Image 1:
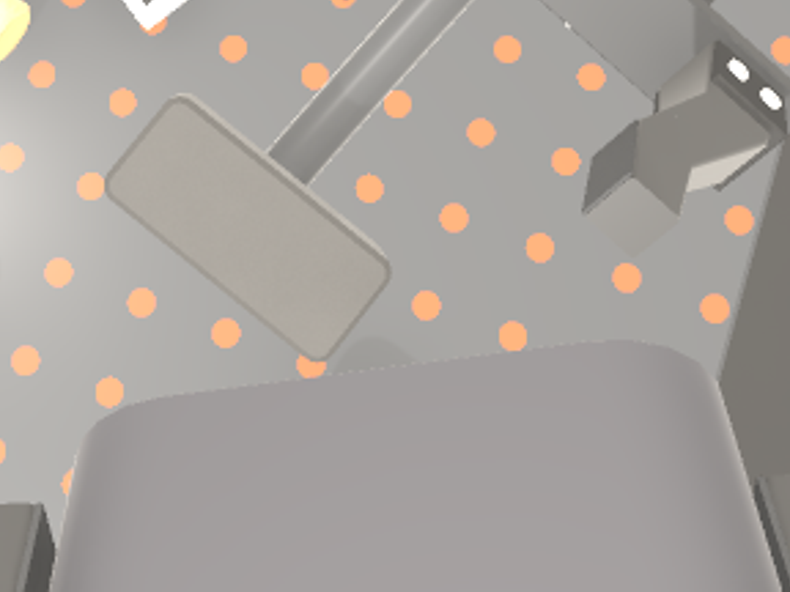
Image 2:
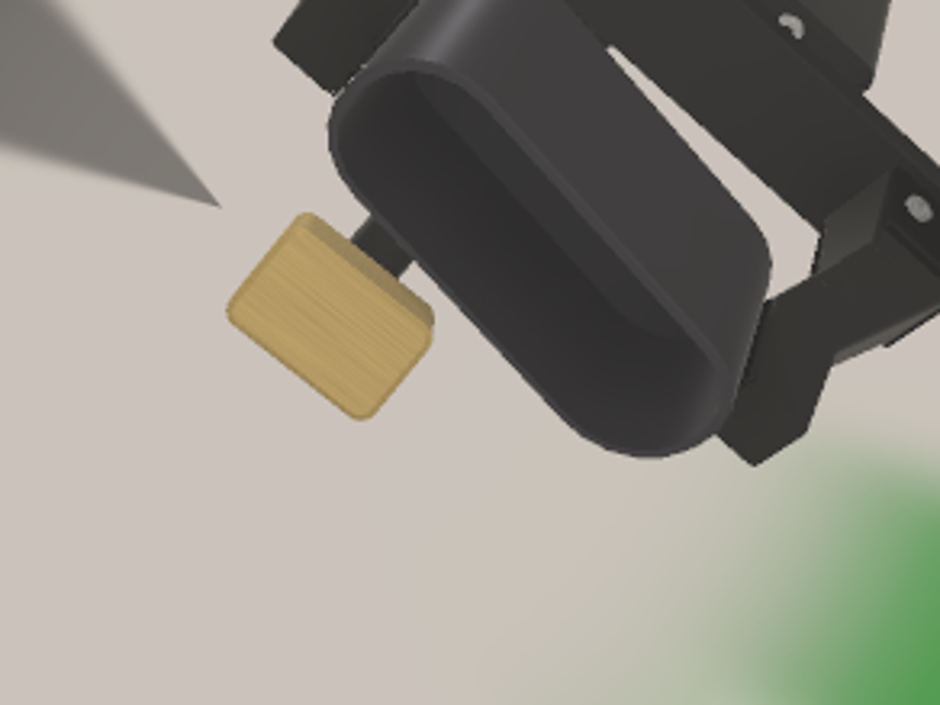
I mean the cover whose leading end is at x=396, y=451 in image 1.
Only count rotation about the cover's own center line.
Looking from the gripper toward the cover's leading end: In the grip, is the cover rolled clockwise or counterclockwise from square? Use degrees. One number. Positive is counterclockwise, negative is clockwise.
8

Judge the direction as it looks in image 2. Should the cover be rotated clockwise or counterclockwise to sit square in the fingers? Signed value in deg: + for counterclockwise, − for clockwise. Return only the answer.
8

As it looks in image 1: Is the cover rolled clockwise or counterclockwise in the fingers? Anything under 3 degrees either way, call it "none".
counterclockwise

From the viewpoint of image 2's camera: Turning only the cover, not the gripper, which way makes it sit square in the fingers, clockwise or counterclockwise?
counterclockwise
